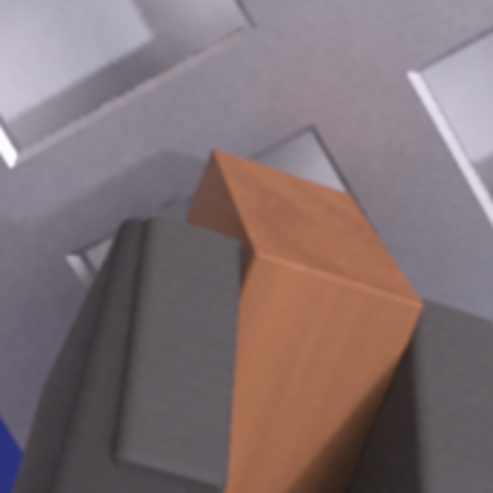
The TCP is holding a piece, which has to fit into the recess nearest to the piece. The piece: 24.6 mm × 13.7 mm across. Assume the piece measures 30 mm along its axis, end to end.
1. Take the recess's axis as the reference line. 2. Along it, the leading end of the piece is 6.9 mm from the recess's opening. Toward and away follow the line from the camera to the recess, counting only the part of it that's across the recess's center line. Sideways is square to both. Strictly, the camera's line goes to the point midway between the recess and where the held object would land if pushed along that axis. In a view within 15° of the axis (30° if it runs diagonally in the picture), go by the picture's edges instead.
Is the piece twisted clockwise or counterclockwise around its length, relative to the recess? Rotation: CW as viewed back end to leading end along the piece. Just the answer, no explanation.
counterclockwise
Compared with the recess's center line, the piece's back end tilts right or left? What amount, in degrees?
14° right
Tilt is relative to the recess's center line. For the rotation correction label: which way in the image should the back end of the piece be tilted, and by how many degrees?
Left, 14°
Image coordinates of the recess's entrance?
(232, 266)
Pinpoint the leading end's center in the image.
(234, 289)
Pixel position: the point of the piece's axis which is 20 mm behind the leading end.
(263, 372)
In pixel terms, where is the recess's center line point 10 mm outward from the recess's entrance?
(216, 301)
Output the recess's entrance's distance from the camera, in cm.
15.4 cm
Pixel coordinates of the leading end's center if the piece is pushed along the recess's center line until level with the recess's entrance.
(245, 265)
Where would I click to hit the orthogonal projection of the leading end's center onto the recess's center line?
(221, 289)
